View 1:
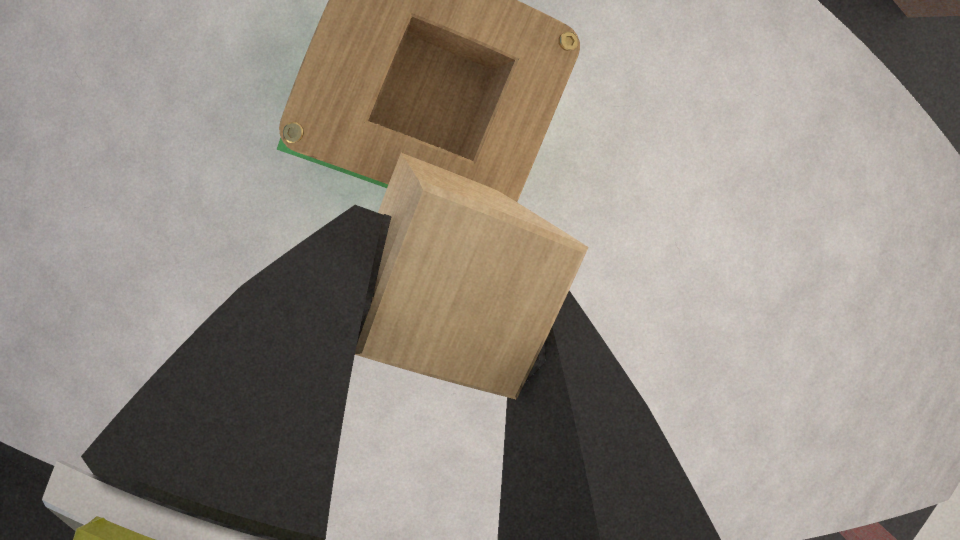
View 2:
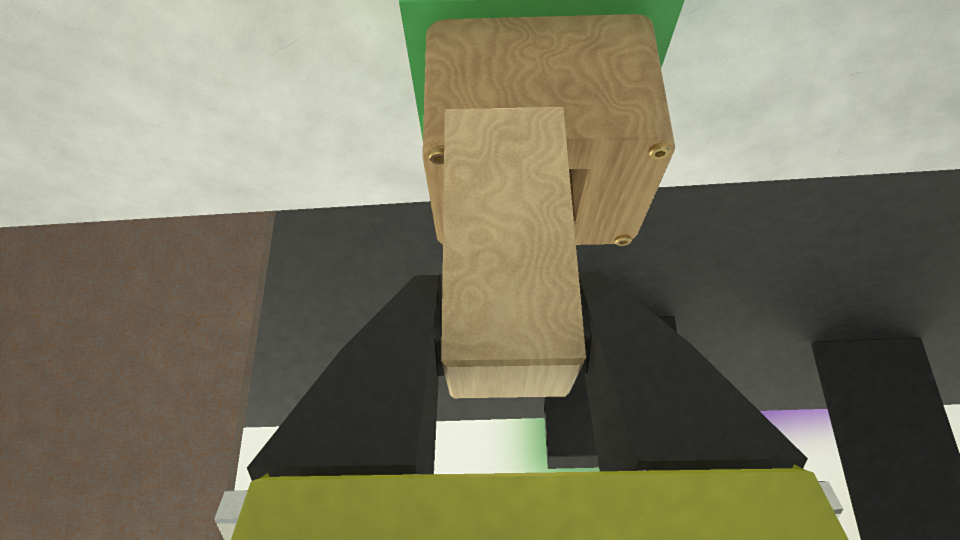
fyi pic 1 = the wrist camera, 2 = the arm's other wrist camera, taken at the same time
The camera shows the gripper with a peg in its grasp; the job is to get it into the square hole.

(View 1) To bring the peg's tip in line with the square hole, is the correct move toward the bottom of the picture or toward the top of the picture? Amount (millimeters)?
41 mm up

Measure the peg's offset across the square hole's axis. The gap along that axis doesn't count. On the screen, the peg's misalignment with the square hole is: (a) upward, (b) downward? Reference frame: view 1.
(b) downward

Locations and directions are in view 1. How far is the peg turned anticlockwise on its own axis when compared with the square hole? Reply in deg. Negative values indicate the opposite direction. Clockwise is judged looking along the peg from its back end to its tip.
0

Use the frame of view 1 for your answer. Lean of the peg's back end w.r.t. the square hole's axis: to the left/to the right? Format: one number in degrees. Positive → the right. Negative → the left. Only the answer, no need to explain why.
0

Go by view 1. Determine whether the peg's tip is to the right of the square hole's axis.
no

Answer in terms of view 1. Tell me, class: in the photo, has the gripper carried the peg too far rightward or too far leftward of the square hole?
It has carried it too far leftward.
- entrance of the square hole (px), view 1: [442, 88]
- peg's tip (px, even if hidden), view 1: [430, 219]
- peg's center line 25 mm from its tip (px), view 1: [439, 238]
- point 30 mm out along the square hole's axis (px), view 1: [457, 80]
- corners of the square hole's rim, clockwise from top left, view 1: [411, 15], [516, 59], [473, 161], [367, 120]
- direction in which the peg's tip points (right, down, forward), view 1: [-0.20, -0.29, 0.94]
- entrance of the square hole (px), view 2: [532, 199]
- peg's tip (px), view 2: [502, 141]
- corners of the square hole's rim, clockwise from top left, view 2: [481, 172], [588, 170], [575, 223], [483, 225]
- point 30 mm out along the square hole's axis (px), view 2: [536, 276]
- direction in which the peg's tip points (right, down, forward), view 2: [-0.01, -0.91, 0.42]
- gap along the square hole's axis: 4 mm
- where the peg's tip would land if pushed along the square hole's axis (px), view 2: [502, 131]
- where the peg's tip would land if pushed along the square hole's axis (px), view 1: [429, 217]

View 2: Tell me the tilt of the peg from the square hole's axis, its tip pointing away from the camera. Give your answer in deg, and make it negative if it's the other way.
0
